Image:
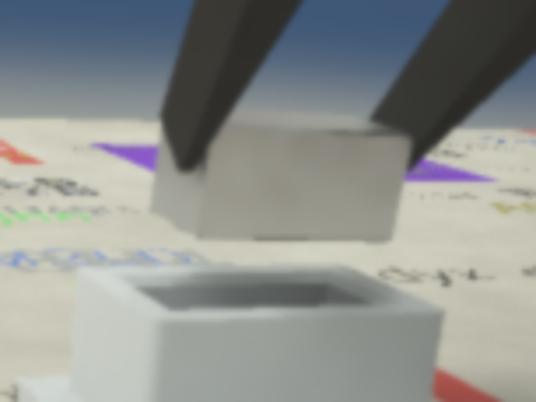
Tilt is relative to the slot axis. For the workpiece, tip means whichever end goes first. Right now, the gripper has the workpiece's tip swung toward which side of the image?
Left

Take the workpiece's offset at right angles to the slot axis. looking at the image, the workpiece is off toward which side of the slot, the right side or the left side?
the right side

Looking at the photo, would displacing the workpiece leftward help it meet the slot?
Yes
